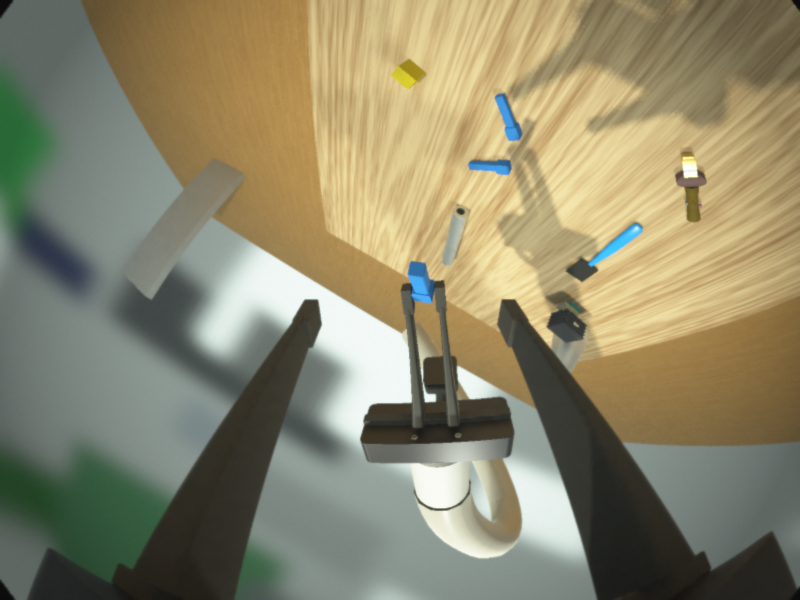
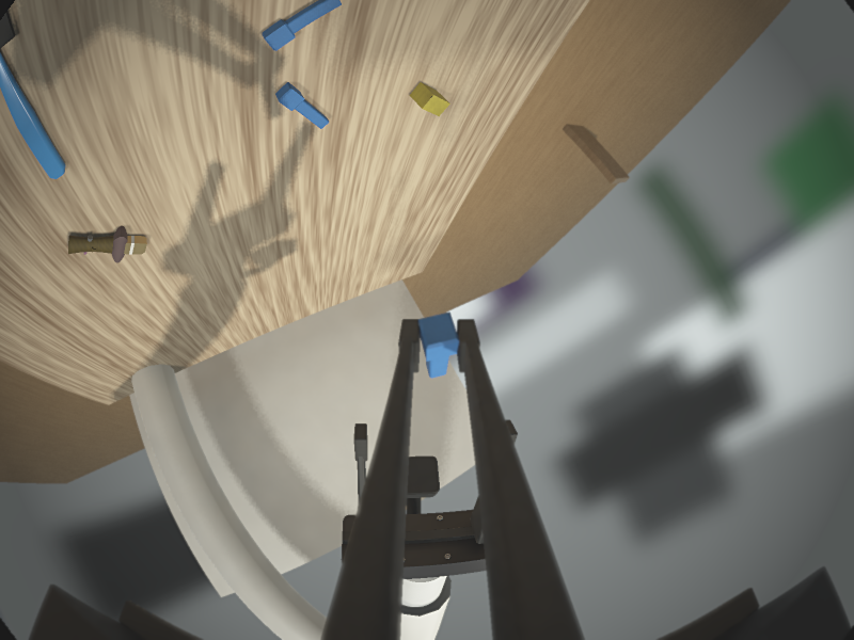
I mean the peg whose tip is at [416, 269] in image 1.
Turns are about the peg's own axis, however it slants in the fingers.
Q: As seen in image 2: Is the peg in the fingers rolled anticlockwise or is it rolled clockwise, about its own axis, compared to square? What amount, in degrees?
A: anticlockwise, 14°
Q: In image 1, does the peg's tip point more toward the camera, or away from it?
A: toward
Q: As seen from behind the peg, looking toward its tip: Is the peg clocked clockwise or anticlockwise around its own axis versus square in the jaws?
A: anticlockwise
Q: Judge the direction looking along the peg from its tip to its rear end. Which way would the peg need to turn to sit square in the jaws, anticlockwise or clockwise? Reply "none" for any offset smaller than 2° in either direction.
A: anticlockwise
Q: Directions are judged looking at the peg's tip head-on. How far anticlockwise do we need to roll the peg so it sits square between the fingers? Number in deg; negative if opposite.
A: 14
